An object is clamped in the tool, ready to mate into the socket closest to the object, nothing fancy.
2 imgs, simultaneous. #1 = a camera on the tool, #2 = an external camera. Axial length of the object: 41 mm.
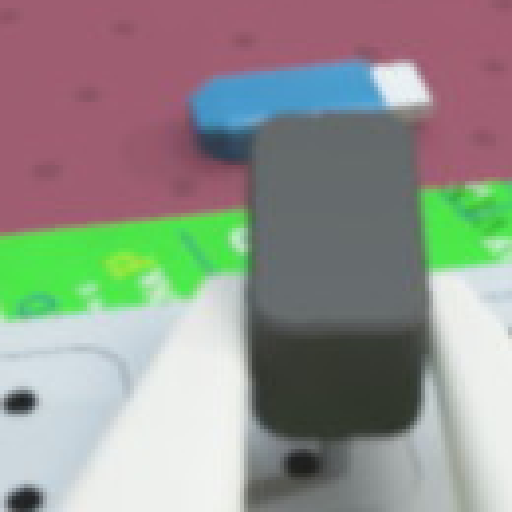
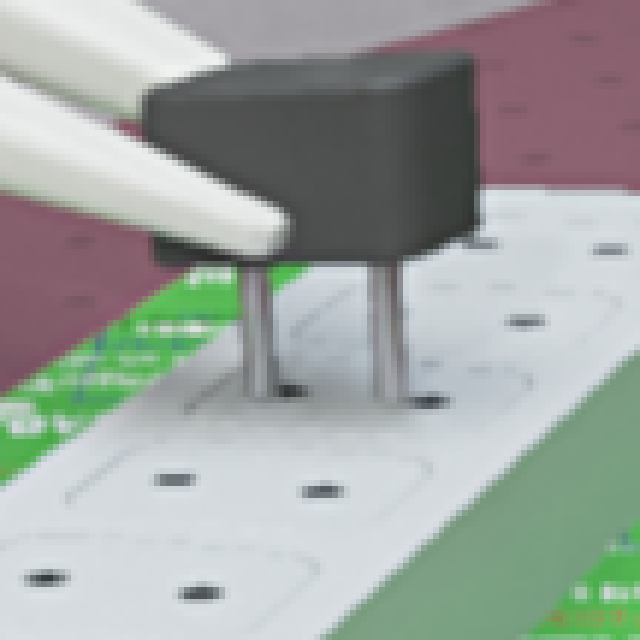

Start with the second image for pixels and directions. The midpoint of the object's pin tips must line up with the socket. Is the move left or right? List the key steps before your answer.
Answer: Lower end at [327, 398], socket at [358, 397]
Gap along the axis ≈ 1.3 mm
Pushed straight in, it lands at [327, 409]
Its miss has a component of 31.4 px left
Scale that way ≈ 7.95 px/mm
Offset = 31.4 / 7.95 = 3.9 mm
=> Right

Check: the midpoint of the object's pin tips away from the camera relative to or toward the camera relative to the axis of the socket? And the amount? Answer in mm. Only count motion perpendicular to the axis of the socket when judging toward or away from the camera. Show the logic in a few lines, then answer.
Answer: The second image: lower end at [327, 398], socket at [358, 397]
The first image: lower end at [333, 412], socket at [289, 414]
Let g be the gap along the axis, d the offset away from the second image's camera, and s the offset to the right in the second image
s ≈ -4.0 mm
In the second image it looks -0.1 mm out along the axis: 0.96 g + 0.28 d = -0.1
In the first image it looks 6.3 mm across the axis (right is positive): -0.86 d - 0.51 s = 6.3
Solving: g = 1.3 mm, d = -5.0 mm
=> Toward, 5.0 mm

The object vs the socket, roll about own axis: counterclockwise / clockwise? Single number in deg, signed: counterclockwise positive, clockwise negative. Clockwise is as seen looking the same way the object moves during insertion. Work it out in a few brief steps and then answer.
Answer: Across its lower end, its midline runs from [249, 398] to [407, 399]
Matched to the socket, that would run from [241, 402] to [414, 395]
So it's rolled about 10° clockwise
=> -10

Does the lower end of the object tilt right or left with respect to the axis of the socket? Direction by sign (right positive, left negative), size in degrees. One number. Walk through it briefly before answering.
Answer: Lower end at [327, 398]
30 mm back along its center line: [310, 160]
If it were straight, that would be at [330, 161]
The difference has a component of 20.1 px left
At about 8.2 px/mm, that's 20.1 / 8.2 = 2.5 mm
Its back end leans asin(2.5 / 30) = 5° that way, so its lower end points right
=> 5

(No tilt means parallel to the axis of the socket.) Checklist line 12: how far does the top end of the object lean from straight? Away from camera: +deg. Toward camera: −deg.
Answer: 4°

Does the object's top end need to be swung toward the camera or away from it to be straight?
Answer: The top end needs to be swung toward the camera.

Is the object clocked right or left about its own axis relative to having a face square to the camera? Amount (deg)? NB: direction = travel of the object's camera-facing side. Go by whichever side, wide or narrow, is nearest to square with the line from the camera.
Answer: Left, 32°
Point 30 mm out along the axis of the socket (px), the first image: [290, 255]
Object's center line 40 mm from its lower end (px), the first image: [335, 213]
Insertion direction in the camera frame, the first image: [0.00, 0.79, 0.61]
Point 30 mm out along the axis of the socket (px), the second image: [362, 161]
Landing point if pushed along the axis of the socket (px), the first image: [332, 419]
